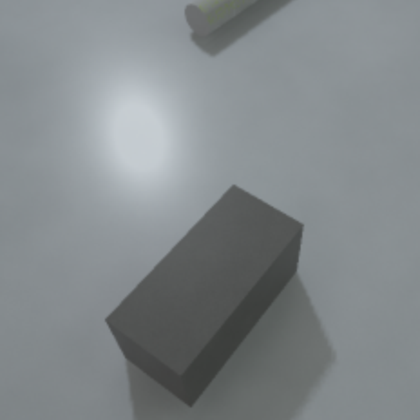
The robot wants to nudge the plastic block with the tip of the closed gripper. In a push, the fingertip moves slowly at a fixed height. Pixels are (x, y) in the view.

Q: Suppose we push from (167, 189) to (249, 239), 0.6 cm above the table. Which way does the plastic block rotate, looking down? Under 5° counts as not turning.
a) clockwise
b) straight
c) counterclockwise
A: a

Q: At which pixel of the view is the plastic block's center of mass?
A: (212, 292)

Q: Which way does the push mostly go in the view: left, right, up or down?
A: right
